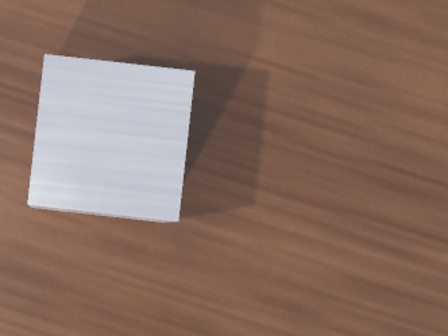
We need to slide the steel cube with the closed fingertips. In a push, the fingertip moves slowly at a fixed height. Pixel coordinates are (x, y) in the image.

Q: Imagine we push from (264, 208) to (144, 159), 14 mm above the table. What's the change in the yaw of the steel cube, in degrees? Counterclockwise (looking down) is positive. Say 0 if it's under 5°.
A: 0

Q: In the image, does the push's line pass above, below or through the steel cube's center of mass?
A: Through it

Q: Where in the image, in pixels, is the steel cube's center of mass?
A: (107, 144)
